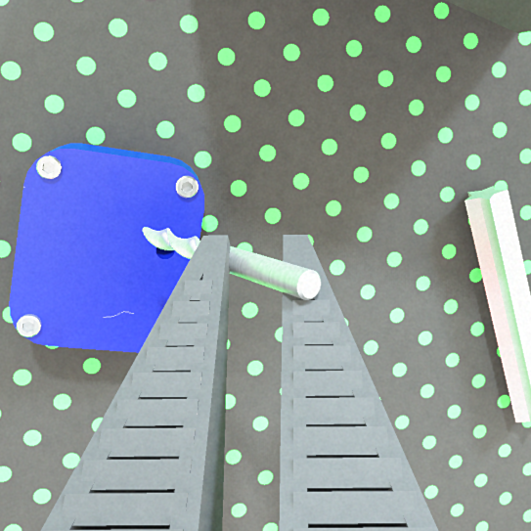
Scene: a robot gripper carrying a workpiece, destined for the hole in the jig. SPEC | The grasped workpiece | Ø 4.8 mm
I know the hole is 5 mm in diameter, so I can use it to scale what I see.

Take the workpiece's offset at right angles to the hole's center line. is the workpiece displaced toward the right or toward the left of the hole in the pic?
toward the left
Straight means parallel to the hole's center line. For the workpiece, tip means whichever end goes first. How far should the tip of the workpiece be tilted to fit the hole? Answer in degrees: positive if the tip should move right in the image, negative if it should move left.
+27°
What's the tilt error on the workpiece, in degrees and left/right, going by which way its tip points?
27° left
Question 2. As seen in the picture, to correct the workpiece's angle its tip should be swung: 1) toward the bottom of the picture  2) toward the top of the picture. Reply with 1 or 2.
2
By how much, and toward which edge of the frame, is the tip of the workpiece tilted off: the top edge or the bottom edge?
2° toward the bottom edge
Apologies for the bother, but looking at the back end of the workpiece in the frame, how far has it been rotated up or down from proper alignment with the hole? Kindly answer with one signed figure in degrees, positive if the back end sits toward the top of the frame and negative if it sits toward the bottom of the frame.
+2°
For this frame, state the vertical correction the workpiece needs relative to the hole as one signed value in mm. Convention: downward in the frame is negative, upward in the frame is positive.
-9.9 mm
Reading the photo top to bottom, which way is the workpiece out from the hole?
Toward the top
